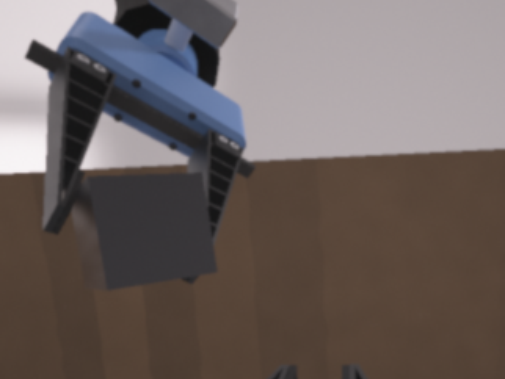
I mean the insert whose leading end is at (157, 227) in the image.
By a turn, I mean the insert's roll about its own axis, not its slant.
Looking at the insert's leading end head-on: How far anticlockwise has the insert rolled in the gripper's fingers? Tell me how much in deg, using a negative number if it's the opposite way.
30
